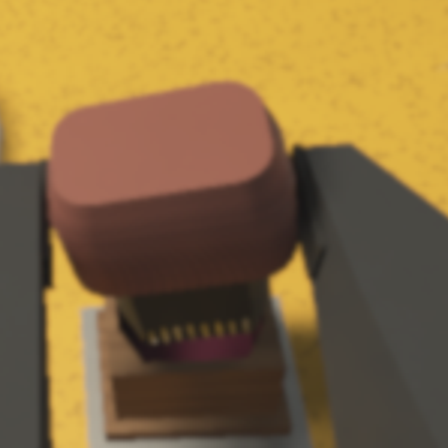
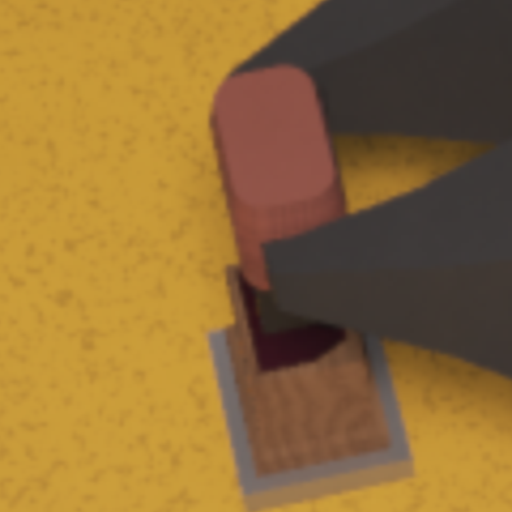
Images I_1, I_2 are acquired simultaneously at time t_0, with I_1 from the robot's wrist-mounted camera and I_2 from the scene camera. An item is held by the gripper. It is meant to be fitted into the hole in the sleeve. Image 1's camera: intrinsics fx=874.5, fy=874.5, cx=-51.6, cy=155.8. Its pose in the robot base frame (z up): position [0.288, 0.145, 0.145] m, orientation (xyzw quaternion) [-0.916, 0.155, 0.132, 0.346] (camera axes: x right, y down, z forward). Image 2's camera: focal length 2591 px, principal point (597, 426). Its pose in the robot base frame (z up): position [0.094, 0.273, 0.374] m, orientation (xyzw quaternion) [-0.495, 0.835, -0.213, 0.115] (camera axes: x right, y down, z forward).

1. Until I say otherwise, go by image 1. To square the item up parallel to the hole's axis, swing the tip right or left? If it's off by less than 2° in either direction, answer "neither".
left
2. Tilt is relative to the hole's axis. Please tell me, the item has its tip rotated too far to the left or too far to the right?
Too far to the right.
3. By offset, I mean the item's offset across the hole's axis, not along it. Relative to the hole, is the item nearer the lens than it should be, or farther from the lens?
Nearer
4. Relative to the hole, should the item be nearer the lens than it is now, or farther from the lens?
Farther
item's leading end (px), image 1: (193, 294)
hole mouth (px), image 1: (188, 315)
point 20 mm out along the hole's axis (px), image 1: (190, 243)
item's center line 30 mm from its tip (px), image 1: (162, 168)
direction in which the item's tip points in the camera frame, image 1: [0.32, 0.60, 0.73]
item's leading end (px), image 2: (295, 270)
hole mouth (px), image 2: (292, 312)
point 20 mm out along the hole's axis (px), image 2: (277, 228)
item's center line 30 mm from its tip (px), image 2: (276, 157)
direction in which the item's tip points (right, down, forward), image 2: [-0.01, 0.49, 0.87]
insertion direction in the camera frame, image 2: [0.02, 0.60, 0.80]
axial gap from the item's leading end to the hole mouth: 9 mm
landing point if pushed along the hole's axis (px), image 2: (302, 308)
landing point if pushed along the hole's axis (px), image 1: (192, 325)
